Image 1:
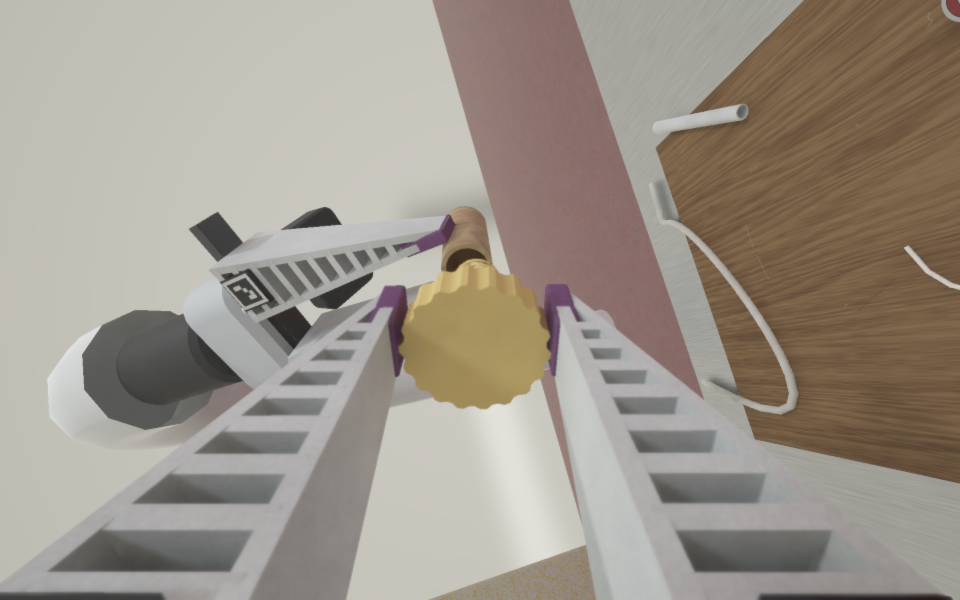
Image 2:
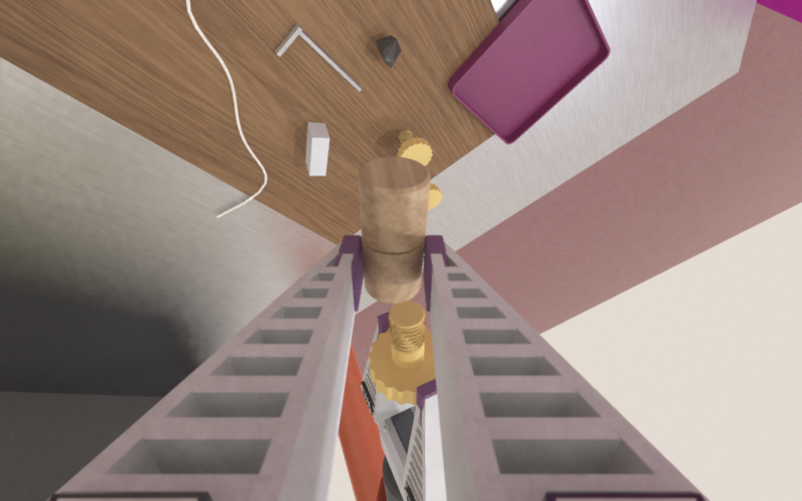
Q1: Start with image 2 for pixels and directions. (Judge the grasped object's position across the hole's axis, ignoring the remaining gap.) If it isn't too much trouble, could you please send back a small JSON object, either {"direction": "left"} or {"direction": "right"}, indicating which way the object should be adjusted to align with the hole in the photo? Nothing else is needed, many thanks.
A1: {"direction": "left"}
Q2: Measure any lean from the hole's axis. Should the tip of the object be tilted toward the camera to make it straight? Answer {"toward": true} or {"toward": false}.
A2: {"toward": true}
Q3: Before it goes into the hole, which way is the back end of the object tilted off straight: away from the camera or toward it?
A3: The back end is tilted 2° toward the camera.
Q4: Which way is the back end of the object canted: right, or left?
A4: It's canted right.
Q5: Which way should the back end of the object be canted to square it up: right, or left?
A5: It should be canted left.
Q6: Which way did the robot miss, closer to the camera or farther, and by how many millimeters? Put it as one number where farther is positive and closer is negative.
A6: +6.6 mm
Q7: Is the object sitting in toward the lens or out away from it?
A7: out
